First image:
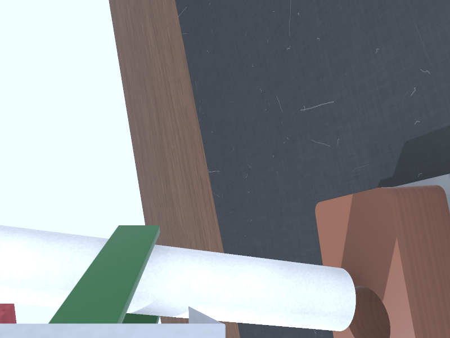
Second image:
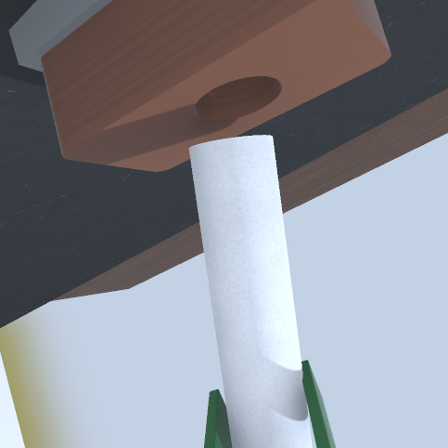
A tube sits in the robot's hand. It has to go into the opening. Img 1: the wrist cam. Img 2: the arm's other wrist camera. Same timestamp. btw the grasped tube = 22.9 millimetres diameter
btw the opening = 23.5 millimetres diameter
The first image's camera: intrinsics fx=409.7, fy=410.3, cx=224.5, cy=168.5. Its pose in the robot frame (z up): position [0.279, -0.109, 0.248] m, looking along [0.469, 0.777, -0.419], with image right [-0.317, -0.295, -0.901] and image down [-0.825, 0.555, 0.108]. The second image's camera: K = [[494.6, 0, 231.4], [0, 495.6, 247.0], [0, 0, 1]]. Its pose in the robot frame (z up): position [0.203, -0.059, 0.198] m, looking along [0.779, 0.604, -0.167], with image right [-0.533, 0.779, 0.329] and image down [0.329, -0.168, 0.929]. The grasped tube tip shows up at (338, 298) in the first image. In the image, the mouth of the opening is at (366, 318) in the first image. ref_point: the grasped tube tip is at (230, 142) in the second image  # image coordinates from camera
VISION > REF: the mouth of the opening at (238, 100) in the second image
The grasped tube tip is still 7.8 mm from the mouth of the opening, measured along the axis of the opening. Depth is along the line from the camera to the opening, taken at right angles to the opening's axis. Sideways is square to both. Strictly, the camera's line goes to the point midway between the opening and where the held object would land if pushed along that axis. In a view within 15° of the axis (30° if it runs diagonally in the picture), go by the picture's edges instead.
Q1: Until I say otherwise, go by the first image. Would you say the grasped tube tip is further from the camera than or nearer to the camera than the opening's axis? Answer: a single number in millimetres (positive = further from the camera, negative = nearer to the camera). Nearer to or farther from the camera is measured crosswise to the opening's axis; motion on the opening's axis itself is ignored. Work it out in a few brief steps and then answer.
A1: The first image: tip at (338, 298), opening at (366, 318)
The second image: tip at (230, 142), opening at (238, 100)
Let g be the gap along the axis, d the offset away from the first image's camera, and s the offset downward in the first image
s ≈ -8.5 mm
In the first image it looks 7.6 mm out along the axis: 0.77 g + 0.64 d + 0.02 s = 7.6
In the second image it looks -5.0 mm across the axis (right is positive): 0.61 d + 0.79 s = -5.0
Solving: g = 7.8 mm, d = 2.8 mm
So: 2.8
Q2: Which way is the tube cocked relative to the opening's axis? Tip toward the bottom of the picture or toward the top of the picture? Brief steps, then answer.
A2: Tip at (338, 298)
50 mm back along its center line: (211, 285)
If it were straight, that would be at (217, 320)
The difference has a component of 36.9 px toward the top of the picture
At about 3.08 px/mm, that's 36.9 / 3.08 = 12.0 mm
Its back end leans asin(12.0 / 50) = 14° that way, so its tip points toward the bottom of the picture
So: down
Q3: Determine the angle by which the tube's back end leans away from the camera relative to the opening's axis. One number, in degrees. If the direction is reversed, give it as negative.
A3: 5
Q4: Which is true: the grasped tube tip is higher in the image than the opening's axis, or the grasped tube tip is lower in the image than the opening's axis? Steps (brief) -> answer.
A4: Tip at (338, 298), opening at (366, 318)
Gap along the axis ≈ 7.8 mm
Pushed straight in, it lands at (354, 295)
Its miss has a component of 24.2 px toward the top of the picture
Scale that way ≈ 2.84 px/mm
Offset = 24.2 / 2.84 = 8.5 mm
So: higher
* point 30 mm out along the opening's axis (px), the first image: (298, 332)
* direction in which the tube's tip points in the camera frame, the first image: [0.96, 0.17, 0.24]
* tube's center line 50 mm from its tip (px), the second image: (255, 322)
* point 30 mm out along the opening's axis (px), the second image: (269, 211)
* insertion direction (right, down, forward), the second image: [-0.26, -0.96, 0.12]
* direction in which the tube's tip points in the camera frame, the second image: [-0.14, -0.99, -0.10]
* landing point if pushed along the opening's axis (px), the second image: (223, 116)
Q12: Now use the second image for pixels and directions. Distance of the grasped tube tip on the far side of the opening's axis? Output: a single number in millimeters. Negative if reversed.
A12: 7.5
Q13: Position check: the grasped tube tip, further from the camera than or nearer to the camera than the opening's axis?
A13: further
